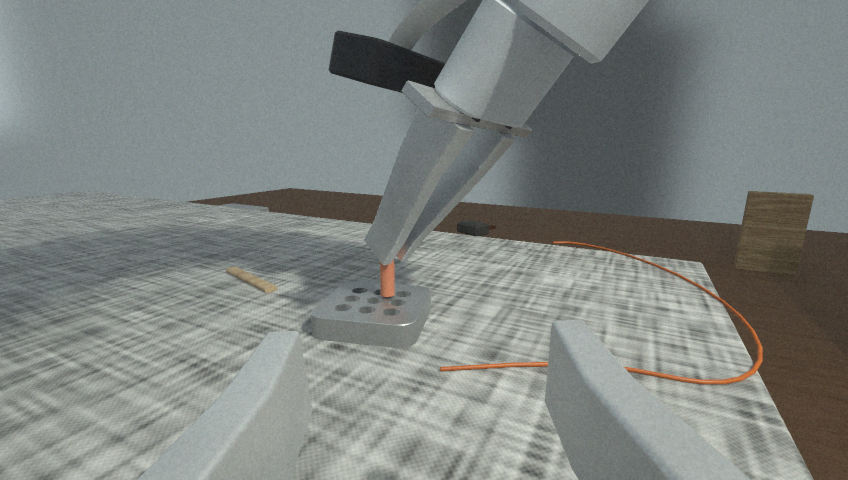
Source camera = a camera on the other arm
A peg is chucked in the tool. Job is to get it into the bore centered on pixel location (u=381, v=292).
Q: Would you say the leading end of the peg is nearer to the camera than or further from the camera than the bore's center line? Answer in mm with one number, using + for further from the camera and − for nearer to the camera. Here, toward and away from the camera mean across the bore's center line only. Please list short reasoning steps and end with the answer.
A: Tip at [387, 295], bore at [381, 292]
Gap along the axis ≈ 1.2 mm
Pushed straight in, it lands at [387, 297]
Its miss has a component of 5.0 px nearer to the camera
Scale that way ≈ 0.55 px/mm
Offset = 5.0 / 0.55 = 9.1 mm
So: -9.1
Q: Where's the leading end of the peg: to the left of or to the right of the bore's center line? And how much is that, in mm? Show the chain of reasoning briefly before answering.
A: Tip at [387, 295], bore at [381, 292]
Gap along the axis ≈ 1.2 mm
Pushed straight in, it lands at [387, 297]
Its miss has a component of 6.3 px to the right
Scale that way ≈ 1.52 px/mm
Offset = 6.3 / 1.52 = 4.1 mm
So: 4.1 mm right
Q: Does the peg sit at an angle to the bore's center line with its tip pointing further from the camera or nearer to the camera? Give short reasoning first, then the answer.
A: If it were straight, the peg would be seen about 69° from end-on
It's seen about 79° from end-on
Its rear end leans 79 - 69 = 10° further from the camera, so its tip points nearer to the camera
So: Nearer
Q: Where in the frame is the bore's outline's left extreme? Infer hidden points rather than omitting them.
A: [373, 292]
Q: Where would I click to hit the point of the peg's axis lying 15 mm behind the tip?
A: [387, 272]
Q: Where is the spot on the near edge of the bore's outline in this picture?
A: [381, 295]
